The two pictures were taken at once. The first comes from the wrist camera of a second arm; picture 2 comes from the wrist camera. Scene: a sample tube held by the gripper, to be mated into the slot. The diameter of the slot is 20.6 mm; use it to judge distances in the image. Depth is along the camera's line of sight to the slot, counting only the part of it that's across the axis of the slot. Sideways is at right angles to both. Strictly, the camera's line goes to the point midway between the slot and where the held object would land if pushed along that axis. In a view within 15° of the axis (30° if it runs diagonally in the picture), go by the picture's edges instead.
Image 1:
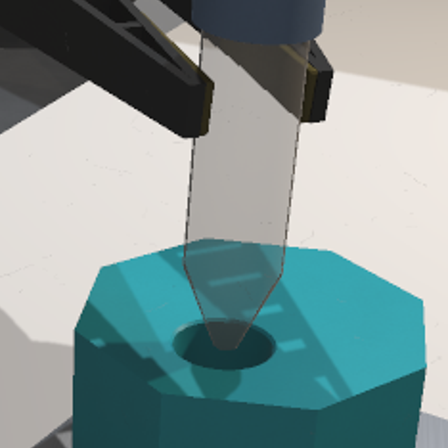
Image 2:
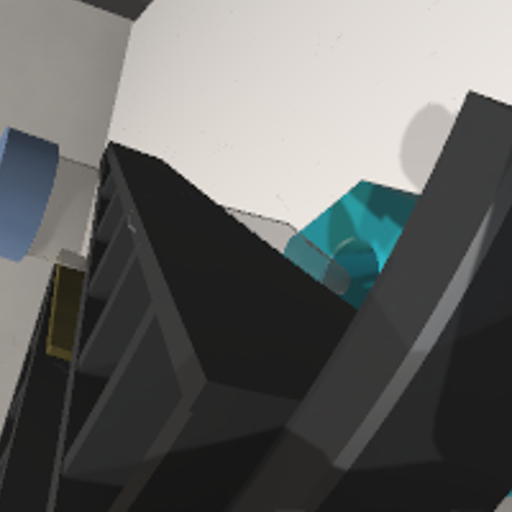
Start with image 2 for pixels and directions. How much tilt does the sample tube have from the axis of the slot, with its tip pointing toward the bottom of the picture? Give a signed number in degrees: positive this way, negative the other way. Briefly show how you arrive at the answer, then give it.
Tip at (343, 282)
50 mm back along its center line: (125, 230)
If it were straight, that would be at (127, 233)
The difference has a component of 3.0 px toward the top of the picture
At about 5.16 px/mm, that's 3.0 / 5.16 = 0.6 mm
Its back end leans asin(0.6 / 50) = 1° that way, so its tip points toward the bottom of the picture
Answer: 1

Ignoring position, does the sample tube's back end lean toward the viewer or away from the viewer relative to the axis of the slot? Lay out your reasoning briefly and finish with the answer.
Tip at (343, 282)
50 mm back along its center line: (125, 230)
If it were straight, that would be at (127, 233)
The difference has a component of 2.9 px away from the viewer
At about 1.65 px/mm, that's 2.9 / 1.65 = 1.8 mm
Its back end leans asin(1.8 / 50) = 2° that way, so its tip points toward the viewer
Answer: Away
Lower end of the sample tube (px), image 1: (225, 344)
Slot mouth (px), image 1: (223, 343)
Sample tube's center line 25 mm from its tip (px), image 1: (236, 234)
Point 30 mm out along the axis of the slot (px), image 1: (232, 208)
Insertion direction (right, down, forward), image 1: [-0.07, 0.90, 0.43]
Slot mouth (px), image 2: (346, 285)
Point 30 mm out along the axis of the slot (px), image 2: (223, 260)
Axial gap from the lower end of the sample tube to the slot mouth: 0.2 mm
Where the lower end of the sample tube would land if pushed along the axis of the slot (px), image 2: (344, 283)
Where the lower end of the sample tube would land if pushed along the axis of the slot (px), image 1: (225, 345)

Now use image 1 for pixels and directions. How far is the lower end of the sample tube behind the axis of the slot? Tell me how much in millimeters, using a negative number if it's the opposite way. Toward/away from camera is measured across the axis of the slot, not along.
-0.9
